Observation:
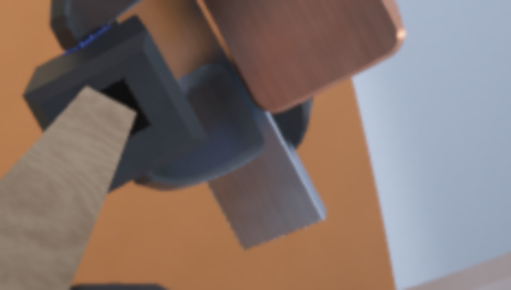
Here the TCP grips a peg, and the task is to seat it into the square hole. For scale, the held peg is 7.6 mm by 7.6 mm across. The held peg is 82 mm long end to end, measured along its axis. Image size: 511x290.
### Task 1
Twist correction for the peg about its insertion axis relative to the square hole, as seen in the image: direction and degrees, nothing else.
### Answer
clockwise 33°

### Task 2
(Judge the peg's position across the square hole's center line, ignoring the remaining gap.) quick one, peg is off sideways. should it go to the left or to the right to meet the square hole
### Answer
to the right

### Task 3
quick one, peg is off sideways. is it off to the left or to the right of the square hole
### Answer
to the left

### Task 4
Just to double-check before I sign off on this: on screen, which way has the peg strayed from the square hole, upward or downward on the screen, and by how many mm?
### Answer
Upward, 1.8 mm

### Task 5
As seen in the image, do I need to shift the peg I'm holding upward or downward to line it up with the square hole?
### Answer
downward

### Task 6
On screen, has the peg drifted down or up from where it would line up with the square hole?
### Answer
Up

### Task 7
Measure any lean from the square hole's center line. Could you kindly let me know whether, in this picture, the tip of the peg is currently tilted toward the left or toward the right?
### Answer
The tip is tilted toward the right.

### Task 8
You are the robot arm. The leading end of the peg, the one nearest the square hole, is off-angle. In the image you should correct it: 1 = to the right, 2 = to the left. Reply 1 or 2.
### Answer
2

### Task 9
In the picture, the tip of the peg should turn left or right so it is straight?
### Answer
left

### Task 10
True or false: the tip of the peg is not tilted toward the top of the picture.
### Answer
True

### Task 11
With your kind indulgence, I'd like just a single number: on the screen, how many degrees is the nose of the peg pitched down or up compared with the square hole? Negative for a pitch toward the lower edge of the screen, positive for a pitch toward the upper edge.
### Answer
-2°

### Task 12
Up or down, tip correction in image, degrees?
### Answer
Up 2°
